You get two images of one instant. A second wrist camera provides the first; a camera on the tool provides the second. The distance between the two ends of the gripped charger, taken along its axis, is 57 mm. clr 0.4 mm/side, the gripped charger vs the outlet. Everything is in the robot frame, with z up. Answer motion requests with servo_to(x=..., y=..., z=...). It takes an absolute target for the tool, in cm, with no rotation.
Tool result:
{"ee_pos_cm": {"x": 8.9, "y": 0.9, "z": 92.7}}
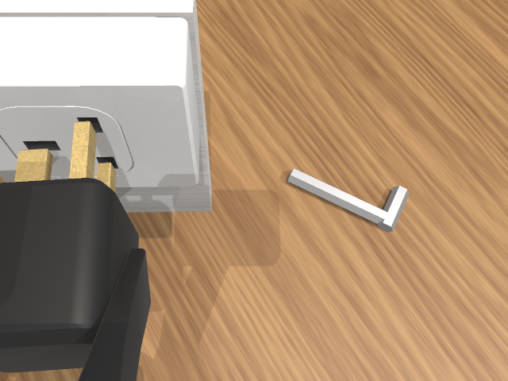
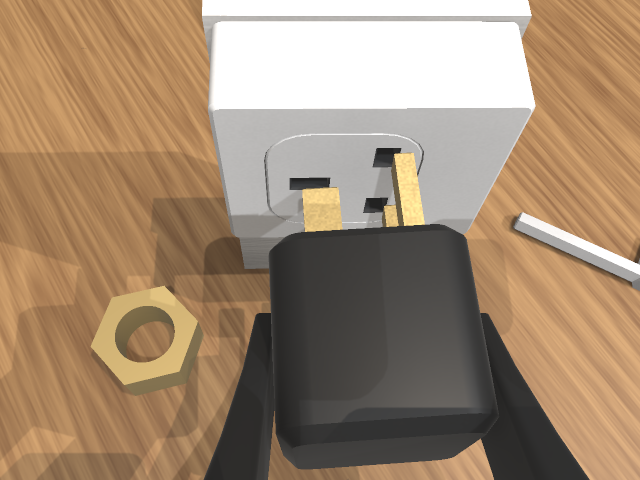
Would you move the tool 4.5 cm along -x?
servo_to(x=4.4, y=0.9, z=92.7)
